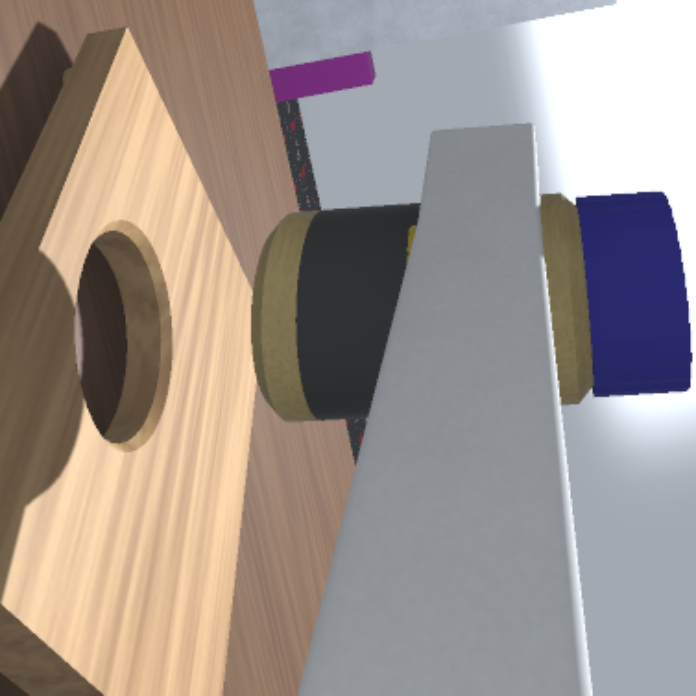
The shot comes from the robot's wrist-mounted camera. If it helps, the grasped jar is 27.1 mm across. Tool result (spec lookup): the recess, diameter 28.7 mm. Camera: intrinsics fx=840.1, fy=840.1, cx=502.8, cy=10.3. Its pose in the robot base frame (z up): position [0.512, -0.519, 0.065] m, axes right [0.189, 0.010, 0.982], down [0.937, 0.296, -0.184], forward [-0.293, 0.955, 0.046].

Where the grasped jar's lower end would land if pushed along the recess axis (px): [114, 347]

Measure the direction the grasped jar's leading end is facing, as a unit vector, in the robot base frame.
[-0.12, 0.05, -0.99]
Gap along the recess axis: 2.27 cm
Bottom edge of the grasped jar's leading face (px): [279, 404]

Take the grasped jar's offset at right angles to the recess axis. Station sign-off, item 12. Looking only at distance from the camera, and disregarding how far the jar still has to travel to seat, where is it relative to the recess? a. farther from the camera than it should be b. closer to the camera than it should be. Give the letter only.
b
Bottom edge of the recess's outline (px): [136, 439]

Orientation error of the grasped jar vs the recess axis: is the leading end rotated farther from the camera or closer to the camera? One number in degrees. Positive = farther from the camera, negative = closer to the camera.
3

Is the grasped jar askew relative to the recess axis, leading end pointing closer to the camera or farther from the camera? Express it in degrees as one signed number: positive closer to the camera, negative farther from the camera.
-3
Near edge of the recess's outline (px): [80, 339]

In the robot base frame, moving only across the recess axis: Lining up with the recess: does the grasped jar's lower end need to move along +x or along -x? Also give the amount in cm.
-x, 0.18 cm
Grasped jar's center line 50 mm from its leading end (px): [643, 289]
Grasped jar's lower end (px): [279, 314]
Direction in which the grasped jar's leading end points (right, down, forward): [-1.00, 0.08, 0.04]
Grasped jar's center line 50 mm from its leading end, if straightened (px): [633, 242]

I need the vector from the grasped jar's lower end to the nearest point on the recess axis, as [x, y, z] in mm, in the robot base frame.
[-1.8, 5.0, 0.0]
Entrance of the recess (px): [129, 330]
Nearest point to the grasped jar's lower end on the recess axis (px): [287, 298]
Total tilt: 8 degrees
